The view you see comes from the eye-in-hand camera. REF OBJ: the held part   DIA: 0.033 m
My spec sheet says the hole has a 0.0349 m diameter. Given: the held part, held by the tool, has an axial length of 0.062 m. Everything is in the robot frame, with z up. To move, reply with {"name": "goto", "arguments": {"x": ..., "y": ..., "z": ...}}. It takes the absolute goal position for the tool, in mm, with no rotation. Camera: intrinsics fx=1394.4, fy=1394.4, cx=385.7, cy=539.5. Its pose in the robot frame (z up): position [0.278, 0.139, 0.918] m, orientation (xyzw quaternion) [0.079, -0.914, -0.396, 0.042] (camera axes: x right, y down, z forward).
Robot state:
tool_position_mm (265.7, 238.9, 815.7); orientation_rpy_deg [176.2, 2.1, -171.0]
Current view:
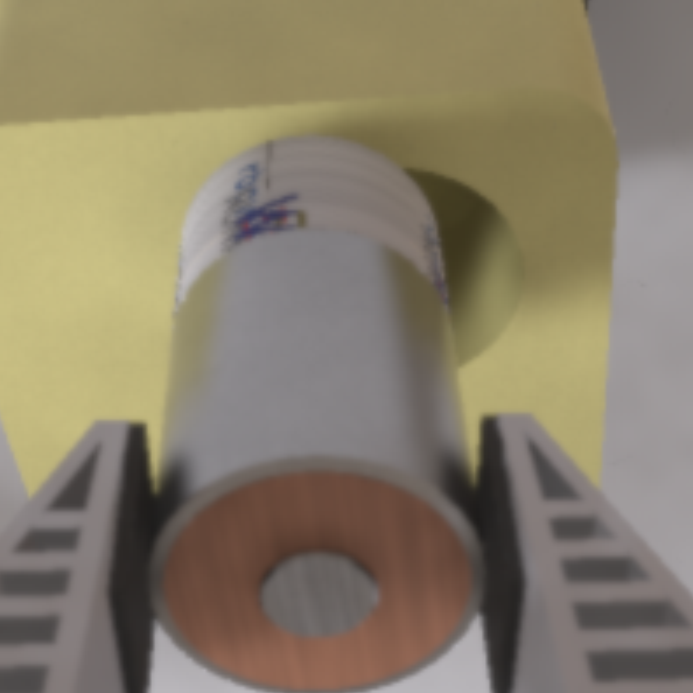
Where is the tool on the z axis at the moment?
815.7 mm
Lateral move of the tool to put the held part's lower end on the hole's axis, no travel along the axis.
{"name": "goto", "arguments": {"x": 254.0, "y": 243.3, "z": 815.7}}
